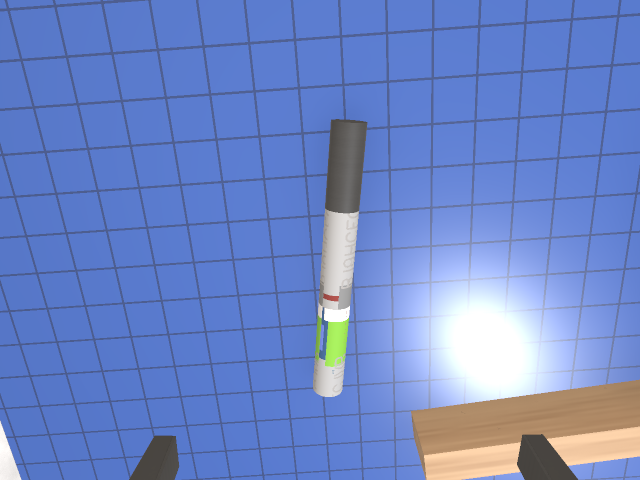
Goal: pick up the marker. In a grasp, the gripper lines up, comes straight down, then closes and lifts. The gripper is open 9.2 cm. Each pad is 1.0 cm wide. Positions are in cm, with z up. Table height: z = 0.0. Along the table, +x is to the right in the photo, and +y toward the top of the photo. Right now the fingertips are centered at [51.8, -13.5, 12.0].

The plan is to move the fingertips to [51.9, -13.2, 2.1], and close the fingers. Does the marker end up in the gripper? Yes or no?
No

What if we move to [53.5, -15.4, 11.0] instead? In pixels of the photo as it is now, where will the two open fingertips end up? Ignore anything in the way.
[247, 477] and [550, 475]

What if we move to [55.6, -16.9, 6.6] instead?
[316, 418] and [543, 417]

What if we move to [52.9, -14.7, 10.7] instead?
[227, 449] and [528, 448]

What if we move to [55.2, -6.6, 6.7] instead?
[302, 162] and [581, 164]

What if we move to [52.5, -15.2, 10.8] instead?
[215, 467] and [515, 466]
